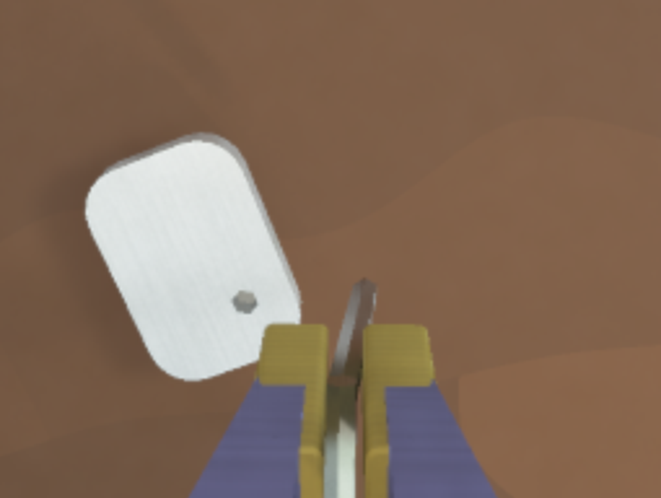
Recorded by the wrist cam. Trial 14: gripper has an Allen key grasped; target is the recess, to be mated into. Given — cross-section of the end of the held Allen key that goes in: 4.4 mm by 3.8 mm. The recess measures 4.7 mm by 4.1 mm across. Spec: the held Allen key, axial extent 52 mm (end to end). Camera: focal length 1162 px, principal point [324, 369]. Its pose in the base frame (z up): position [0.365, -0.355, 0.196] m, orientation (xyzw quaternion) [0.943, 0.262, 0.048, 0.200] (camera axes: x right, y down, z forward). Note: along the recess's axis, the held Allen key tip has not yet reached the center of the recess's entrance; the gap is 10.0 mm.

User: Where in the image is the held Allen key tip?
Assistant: [365, 290]
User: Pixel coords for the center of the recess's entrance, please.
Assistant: [244, 302]
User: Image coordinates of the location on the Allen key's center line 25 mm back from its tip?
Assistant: [354, 336]
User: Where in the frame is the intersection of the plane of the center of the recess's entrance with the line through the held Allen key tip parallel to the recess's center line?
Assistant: [364, 270]
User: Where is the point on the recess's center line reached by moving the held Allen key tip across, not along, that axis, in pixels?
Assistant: [240, 323]
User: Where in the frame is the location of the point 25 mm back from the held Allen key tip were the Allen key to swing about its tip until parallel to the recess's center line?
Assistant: [368, 349]
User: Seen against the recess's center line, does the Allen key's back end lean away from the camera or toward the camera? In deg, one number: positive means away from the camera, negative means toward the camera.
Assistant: -4
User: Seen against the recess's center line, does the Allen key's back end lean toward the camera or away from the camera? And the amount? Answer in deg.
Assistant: 4° toward
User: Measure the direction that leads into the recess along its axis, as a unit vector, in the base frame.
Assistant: [0.00, 0.00, -1.00]
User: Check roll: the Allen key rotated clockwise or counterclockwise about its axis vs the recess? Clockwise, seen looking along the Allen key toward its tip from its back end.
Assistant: Clockwise
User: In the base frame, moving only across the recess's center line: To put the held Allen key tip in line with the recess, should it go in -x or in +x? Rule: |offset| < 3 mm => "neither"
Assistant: -x
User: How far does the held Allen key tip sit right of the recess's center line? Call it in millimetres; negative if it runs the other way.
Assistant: +20.0
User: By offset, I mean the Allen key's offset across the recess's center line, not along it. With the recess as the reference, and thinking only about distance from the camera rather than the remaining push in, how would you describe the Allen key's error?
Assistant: Closer to the camera than the target
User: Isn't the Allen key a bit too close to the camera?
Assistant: Yes
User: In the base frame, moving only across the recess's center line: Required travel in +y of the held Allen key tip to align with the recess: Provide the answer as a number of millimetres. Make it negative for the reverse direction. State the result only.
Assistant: -15.7
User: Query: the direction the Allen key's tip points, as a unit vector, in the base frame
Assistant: [0.11, -0.03, -0.99]
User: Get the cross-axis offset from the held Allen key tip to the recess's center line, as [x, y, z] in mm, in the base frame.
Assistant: [-14.7, -15.7, 0.0]
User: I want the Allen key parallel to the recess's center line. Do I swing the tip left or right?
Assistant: Left
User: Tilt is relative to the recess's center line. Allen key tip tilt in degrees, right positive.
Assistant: 5
